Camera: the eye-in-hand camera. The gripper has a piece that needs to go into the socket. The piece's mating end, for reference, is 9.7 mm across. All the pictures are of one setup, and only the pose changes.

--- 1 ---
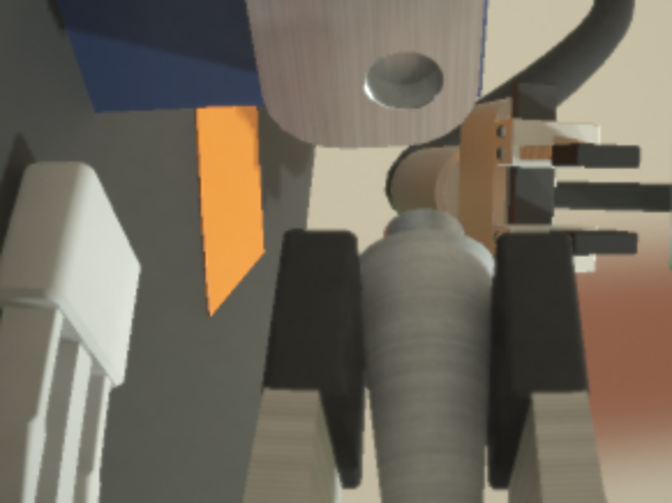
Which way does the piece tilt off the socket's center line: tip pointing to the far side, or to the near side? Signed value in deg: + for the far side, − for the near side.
-1
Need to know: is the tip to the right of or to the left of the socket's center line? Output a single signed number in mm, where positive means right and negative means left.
1.2
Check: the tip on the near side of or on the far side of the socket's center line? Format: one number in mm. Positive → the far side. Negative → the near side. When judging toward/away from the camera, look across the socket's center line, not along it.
-0.9
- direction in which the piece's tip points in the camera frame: [-0.03, -0.73, 0.68]

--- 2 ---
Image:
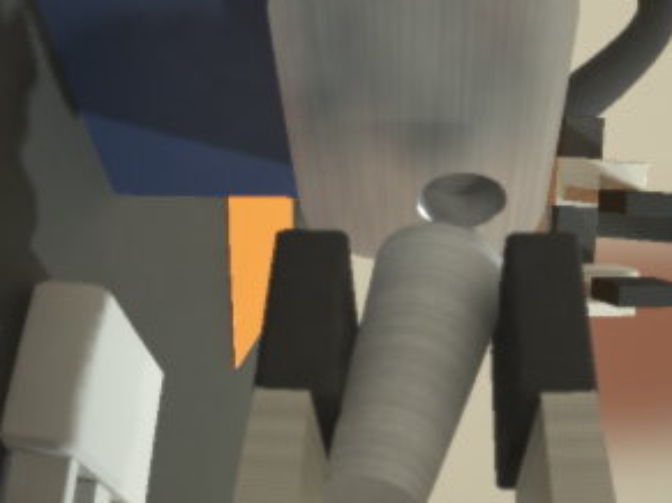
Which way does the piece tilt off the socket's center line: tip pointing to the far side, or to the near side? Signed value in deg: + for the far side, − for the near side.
17
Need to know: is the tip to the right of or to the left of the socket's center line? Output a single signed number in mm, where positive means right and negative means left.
-1.7
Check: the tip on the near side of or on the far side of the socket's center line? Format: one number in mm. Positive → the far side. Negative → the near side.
0.0
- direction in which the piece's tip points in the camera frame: [0.20, -0.50, 0.84]

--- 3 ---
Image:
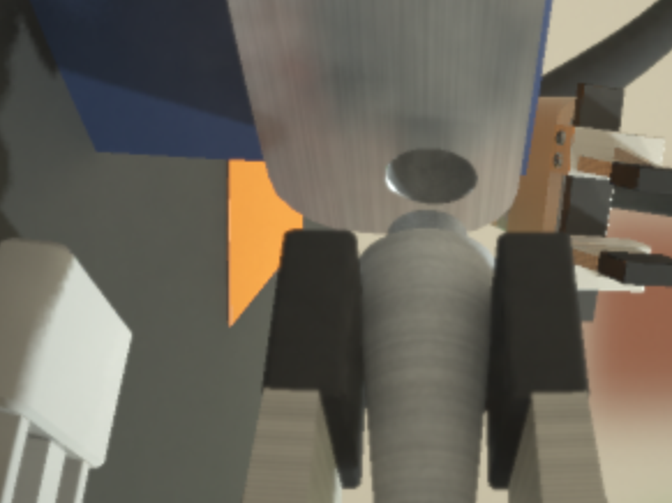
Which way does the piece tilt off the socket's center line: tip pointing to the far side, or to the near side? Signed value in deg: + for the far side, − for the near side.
5
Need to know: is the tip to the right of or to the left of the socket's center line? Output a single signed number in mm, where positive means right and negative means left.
0.0
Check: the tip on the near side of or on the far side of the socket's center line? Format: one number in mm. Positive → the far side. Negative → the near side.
2.0
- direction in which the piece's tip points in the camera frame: [0.00, -0.71, 0.71]

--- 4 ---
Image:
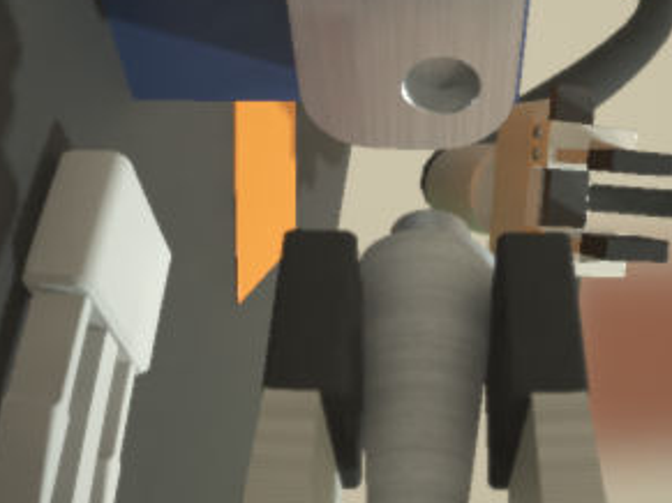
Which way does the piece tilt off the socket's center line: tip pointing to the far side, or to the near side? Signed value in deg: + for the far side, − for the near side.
0
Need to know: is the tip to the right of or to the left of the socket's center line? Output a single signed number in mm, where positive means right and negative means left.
-1.5
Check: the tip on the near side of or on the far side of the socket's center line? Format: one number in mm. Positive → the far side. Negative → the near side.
-1.9
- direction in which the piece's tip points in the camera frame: [0.04, -0.72, 0.69]

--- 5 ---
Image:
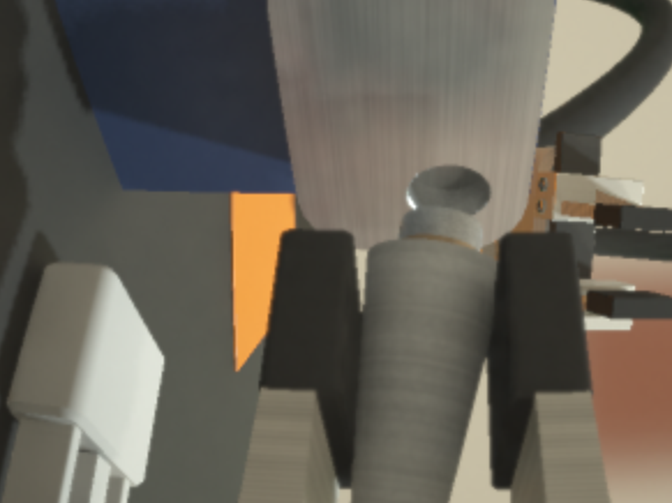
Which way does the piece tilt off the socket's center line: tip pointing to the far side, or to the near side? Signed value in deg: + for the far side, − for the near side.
-15
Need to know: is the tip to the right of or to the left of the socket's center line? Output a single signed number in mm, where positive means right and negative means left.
-0.9
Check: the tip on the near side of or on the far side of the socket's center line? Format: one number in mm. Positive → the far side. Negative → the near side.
-8.6
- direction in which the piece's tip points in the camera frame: [0.14, -0.86, 0.49]

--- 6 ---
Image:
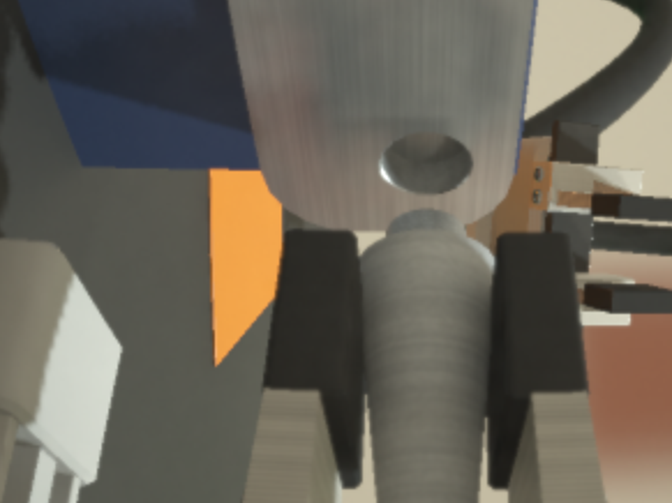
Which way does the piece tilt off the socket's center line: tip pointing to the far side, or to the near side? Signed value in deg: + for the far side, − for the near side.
-2
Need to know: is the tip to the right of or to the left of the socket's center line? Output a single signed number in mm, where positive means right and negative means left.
0.0
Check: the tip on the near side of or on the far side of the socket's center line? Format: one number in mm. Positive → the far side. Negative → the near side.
3.8
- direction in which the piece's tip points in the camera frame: [-0.01, -0.73, 0.68]
